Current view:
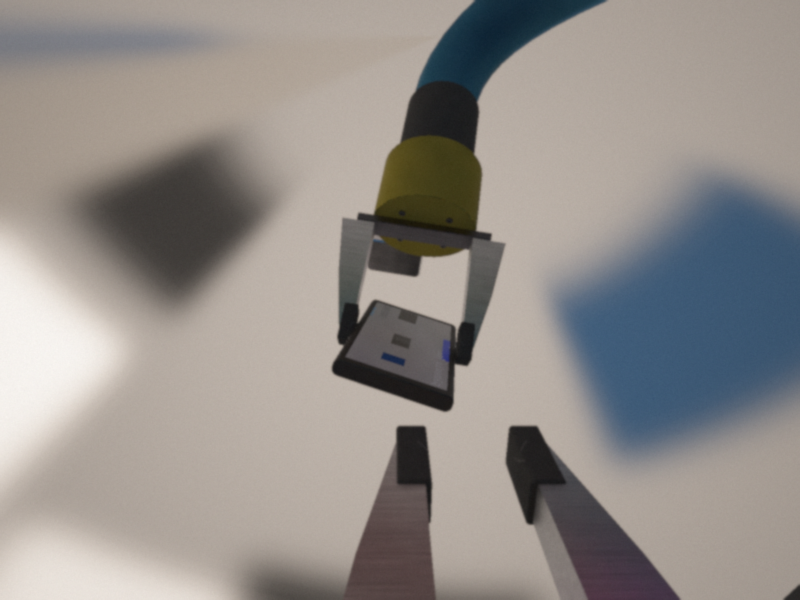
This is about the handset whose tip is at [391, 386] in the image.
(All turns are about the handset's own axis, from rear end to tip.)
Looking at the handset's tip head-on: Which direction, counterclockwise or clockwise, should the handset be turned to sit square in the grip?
Counterclockwise
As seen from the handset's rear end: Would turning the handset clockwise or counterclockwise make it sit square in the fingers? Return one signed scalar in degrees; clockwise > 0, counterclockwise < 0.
8
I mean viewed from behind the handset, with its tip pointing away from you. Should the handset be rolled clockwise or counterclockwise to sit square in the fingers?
Clockwise
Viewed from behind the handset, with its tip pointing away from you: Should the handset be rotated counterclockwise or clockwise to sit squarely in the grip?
Clockwise
